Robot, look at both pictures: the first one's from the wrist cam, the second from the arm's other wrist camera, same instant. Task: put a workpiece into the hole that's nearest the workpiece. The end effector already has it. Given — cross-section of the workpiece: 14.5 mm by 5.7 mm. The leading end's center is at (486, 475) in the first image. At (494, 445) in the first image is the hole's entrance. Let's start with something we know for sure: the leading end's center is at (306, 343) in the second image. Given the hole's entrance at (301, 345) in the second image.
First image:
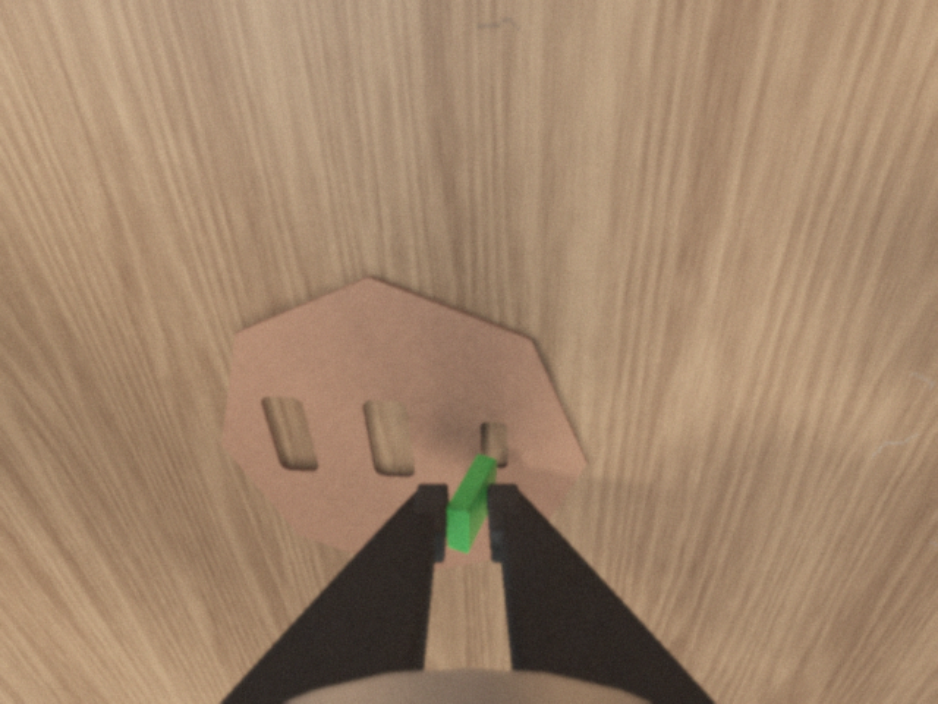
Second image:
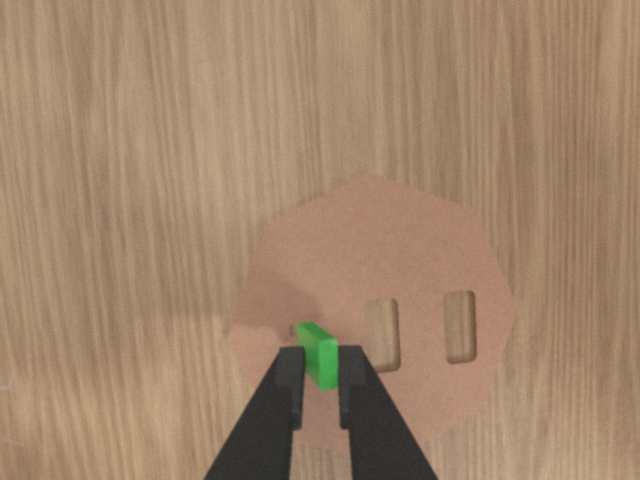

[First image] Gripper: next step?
Tilt the workpiece's rear end 14° right, pivoting on its leading end. Roll it 3° counterclockwise, as seen from its rear end. Move the workpiece 0.8 mm right and 3.5 mm toward the camera. Then slide it straight in.
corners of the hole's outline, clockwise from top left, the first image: (479, 421), (507, 423), (507, 468), (481, 467)
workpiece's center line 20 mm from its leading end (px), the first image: (457, 531)
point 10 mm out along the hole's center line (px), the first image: (490, 471)
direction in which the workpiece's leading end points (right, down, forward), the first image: [0.37, -0.50, 0.78]
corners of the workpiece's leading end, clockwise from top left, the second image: (297, 322), (313, 320), (314, 363), (298, 366)
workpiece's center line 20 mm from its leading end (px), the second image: (329, 365)
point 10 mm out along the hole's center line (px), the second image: (303, 355)
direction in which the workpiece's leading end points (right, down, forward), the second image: [-0.36, -0.07, 0.93]
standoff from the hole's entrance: 8.4 mm
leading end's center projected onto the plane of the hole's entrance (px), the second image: (304, 335)
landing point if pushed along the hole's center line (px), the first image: (489, 454)
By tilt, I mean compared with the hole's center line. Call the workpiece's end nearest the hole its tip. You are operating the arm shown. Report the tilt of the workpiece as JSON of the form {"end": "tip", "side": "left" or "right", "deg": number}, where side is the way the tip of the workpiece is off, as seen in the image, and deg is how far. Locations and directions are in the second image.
{"end": "tip", "side": "left", "deg": 14}
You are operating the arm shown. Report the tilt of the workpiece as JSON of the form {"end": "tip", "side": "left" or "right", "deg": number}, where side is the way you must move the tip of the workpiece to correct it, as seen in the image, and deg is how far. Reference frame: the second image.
{"end": "tip", "side": "right", "deg": 14}
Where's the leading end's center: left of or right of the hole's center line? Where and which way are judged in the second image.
right
